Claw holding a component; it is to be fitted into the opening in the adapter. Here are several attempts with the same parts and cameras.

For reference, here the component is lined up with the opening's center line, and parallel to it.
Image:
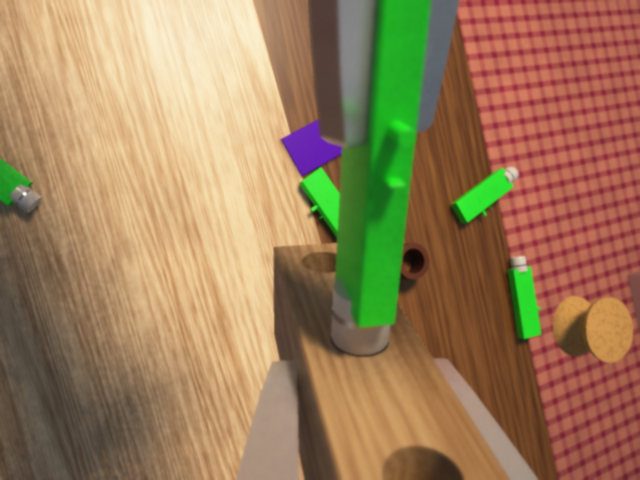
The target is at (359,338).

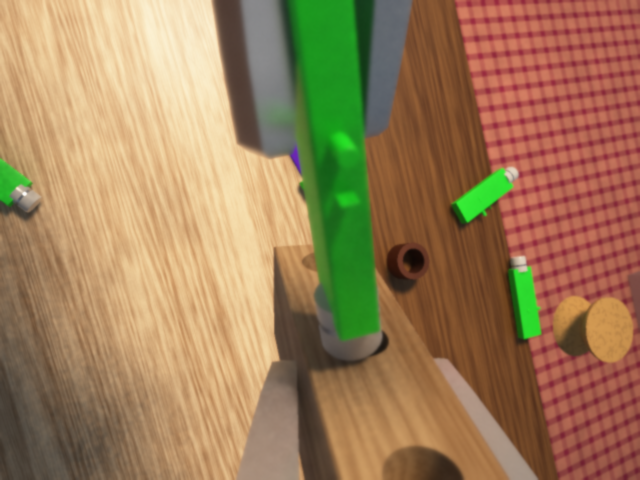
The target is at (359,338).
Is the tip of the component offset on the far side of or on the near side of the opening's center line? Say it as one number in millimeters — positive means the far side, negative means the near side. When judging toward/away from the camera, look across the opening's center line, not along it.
-4.8
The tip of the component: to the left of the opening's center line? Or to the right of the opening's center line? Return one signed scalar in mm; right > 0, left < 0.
-1.8
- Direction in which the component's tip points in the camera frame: [0.13, 0.82, 0.55]
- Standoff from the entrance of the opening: 3.2 mm

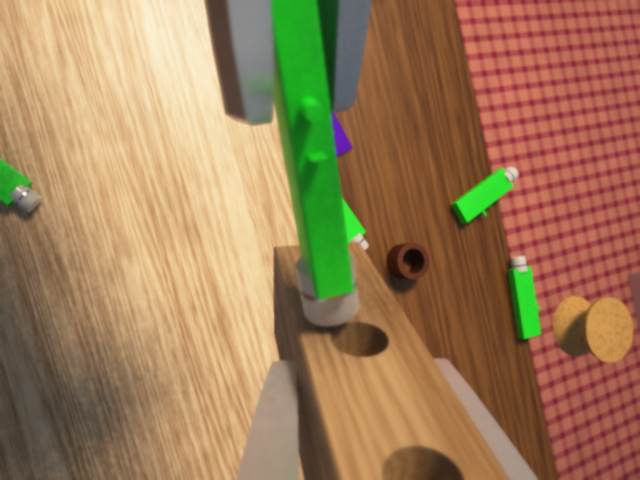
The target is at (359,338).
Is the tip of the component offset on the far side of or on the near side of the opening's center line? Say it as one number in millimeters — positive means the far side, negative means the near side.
+5.9
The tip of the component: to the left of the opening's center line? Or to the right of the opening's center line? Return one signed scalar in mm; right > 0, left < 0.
-7.0
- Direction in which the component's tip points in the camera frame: [0.14, 0.88, 0.45]
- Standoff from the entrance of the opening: 3.4 mm

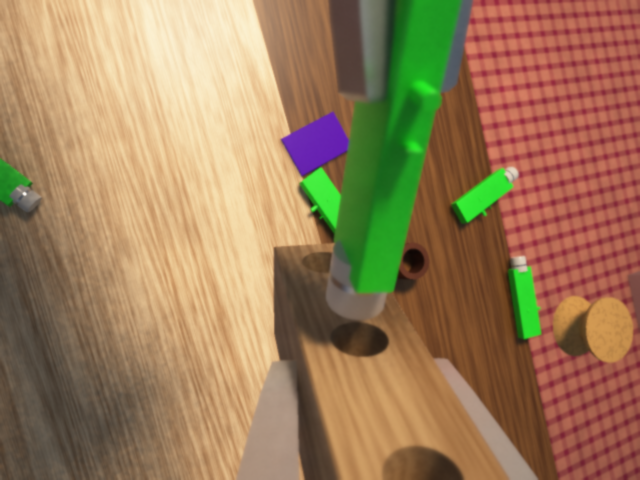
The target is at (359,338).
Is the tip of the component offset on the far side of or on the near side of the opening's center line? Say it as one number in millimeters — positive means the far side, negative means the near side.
+1.5
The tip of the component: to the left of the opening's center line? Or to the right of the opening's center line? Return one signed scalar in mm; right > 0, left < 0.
-1.8
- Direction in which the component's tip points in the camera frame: [-0.12, 0.85, 0.51]
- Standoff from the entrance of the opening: 8.9 mm

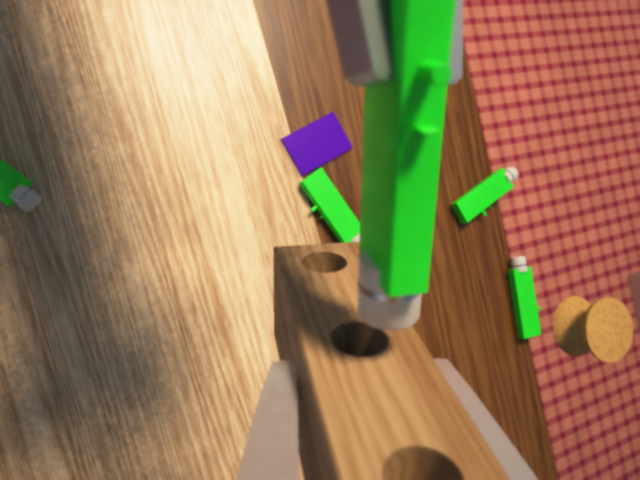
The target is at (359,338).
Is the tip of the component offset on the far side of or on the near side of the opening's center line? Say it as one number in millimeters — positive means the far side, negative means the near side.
-4.0
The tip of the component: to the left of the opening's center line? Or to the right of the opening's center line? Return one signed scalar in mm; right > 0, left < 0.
+5.8
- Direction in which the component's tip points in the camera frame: [0.00, 0.92, 0.40]
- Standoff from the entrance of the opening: 10.2 mm

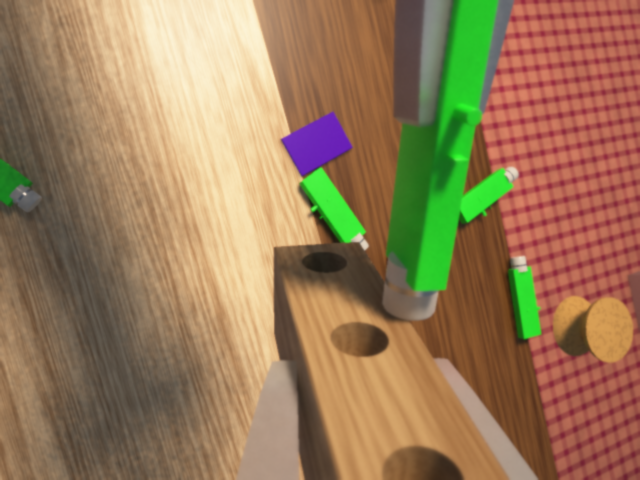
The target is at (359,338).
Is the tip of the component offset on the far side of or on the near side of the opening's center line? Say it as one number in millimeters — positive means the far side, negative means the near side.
+15.6
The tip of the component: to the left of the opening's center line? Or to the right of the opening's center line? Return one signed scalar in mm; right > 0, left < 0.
+10.9
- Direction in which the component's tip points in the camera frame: [-0.07, 0.92, 0.39]
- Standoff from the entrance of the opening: 0.5 mm

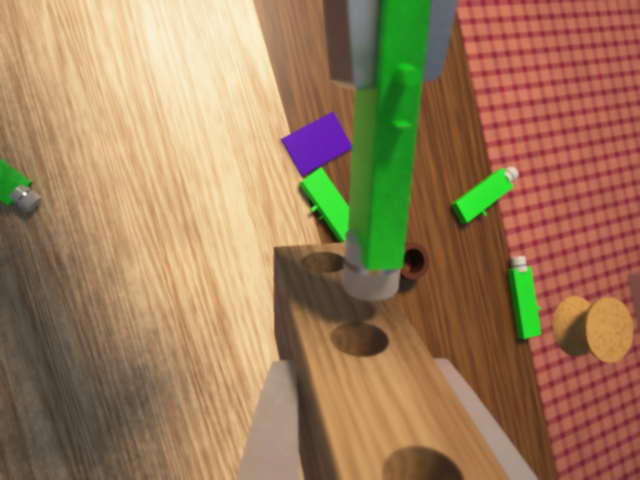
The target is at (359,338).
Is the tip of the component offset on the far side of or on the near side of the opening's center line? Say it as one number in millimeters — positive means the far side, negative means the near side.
+9.2
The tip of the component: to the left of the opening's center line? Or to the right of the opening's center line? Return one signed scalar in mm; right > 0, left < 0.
+1.5
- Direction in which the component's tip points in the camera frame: [-0.02, 0.90, 0.43]
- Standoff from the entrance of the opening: 8.8 mm

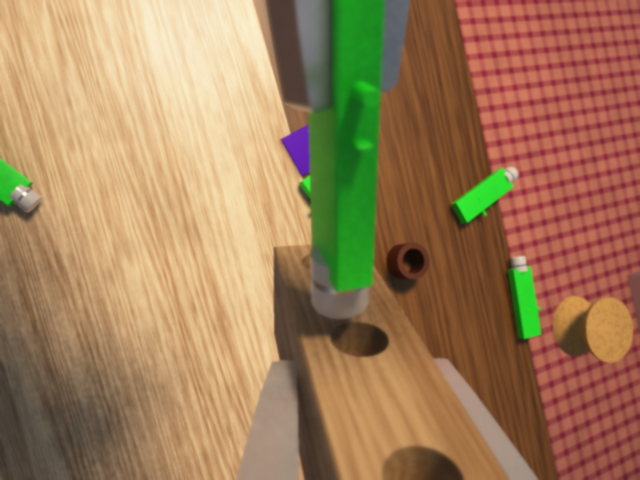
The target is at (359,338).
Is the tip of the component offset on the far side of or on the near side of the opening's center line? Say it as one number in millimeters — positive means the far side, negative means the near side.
+4.1
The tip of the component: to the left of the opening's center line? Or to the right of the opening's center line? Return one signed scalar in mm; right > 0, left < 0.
-5.2
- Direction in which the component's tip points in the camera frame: [0.01, 0.88, 0.48]
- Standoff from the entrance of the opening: 6.9 mm
